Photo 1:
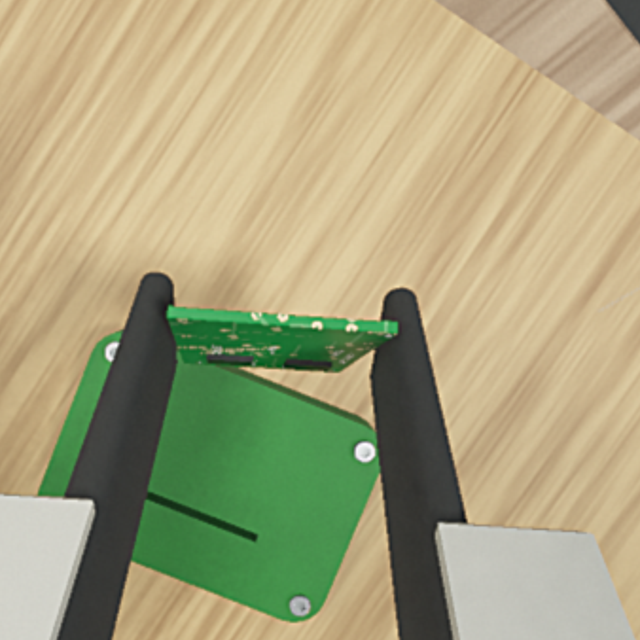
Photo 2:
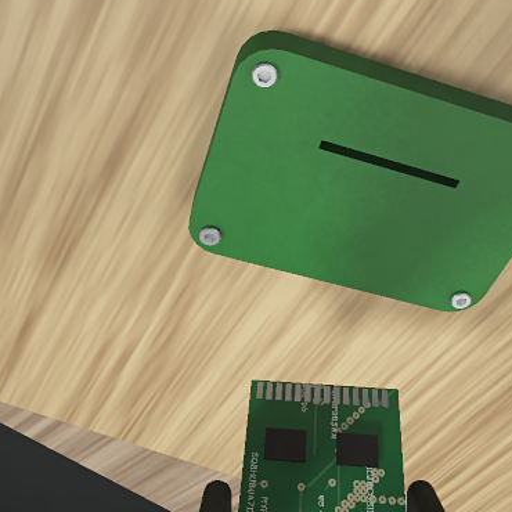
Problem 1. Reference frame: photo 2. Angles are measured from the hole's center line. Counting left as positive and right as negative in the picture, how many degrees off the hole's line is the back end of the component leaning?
7°
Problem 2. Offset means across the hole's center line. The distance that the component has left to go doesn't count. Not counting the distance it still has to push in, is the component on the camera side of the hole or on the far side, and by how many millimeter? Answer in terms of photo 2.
On the far side, 36.9 mm.
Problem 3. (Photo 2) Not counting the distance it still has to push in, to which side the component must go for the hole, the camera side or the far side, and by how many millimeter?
To the camera side, 36.9 mm.
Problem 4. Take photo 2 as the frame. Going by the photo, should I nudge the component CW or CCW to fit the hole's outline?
Nudge it 18° CW.
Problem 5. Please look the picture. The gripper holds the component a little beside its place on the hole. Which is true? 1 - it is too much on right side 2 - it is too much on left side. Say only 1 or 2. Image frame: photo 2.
2
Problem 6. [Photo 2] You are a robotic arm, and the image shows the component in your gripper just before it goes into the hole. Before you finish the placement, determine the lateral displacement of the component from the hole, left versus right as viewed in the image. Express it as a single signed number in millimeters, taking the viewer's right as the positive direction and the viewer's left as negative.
-21.5 mm
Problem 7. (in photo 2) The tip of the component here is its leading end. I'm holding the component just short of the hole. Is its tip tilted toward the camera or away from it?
Toward the camera.
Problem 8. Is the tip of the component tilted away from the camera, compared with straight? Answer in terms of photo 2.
No
